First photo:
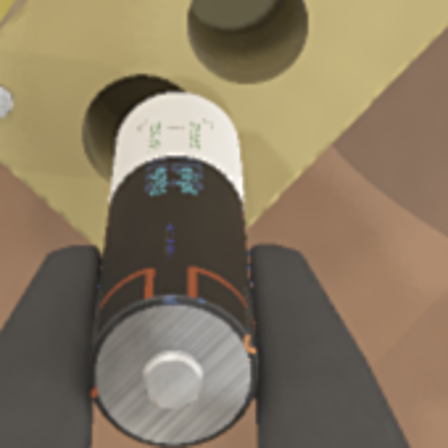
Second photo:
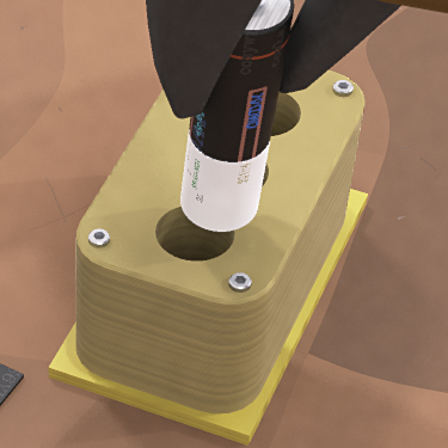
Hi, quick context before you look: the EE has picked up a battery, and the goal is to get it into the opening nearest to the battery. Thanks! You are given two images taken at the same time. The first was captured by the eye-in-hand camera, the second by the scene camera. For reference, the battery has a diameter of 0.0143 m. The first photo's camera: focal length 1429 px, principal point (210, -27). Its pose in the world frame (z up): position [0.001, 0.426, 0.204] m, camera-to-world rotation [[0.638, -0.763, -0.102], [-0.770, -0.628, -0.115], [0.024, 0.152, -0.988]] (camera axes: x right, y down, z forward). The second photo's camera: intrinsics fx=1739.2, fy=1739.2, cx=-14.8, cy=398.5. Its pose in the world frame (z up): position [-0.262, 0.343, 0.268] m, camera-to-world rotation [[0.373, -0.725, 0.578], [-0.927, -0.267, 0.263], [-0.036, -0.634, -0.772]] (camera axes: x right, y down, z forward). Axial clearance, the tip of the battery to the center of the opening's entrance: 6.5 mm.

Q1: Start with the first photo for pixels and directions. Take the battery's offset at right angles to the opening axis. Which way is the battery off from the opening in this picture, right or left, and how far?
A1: Right, 4.3 mm

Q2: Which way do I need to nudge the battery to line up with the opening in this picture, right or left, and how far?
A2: Left, 4.3 mm

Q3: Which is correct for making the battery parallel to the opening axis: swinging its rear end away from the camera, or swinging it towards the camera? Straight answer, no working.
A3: towards

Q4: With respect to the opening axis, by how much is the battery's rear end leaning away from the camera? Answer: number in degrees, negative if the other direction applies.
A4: +6
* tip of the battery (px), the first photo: (177, 149)
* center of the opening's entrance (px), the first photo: (142, 133)
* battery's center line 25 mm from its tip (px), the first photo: (175, 243)
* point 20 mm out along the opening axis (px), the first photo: (138, 182)
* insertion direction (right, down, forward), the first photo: [-0.02, -0.15, 0.99]
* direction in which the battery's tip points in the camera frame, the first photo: [-0.01, -0.26, 0.97]
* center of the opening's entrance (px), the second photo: (195, 232)
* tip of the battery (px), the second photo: (219, 202)
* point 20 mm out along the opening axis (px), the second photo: (201, 153)
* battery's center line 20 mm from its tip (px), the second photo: (230, 128)
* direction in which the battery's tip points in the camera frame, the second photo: [0.01, 0.55, 0.83]
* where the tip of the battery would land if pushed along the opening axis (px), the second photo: (216, 227)
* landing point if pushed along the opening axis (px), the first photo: (177, 134)

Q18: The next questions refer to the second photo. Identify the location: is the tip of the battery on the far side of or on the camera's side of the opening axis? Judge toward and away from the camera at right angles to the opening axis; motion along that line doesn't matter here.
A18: far side

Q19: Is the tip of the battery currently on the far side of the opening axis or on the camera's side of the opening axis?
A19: far side
